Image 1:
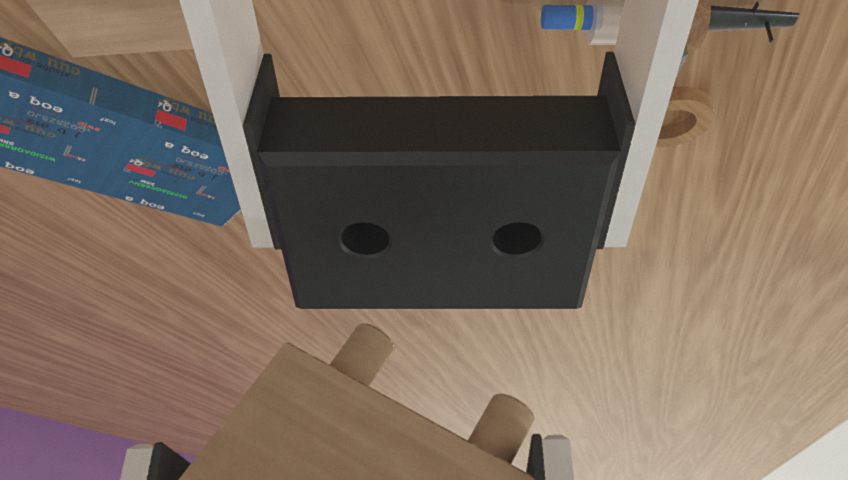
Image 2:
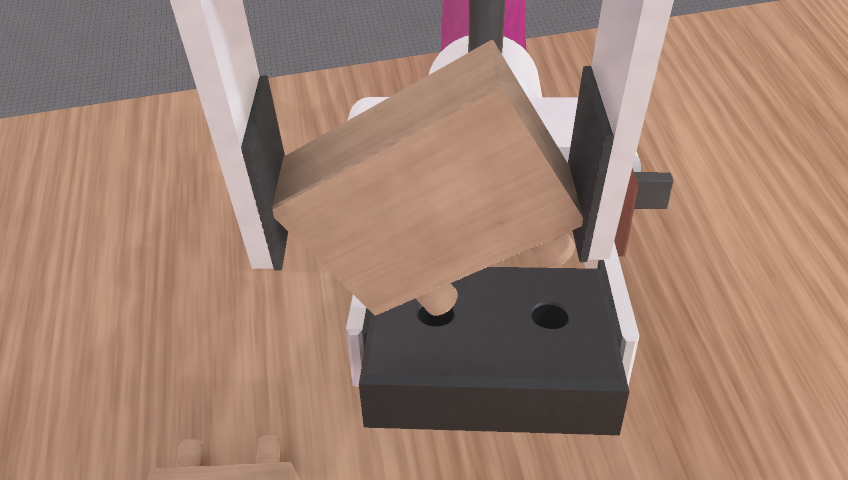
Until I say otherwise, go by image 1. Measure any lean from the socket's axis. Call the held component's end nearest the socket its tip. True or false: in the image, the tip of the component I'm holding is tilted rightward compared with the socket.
True
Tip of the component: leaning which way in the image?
Right
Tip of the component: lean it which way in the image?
Left
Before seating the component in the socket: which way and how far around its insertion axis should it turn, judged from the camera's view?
clockwise 2°
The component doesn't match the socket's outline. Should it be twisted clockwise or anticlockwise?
clockwise
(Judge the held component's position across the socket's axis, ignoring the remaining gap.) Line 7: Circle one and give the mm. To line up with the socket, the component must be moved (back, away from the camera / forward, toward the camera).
Forward, toward the camera, 11.4 mm
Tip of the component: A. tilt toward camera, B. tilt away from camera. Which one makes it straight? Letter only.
B
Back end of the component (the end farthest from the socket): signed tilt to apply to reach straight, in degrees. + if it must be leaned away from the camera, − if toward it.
-8°
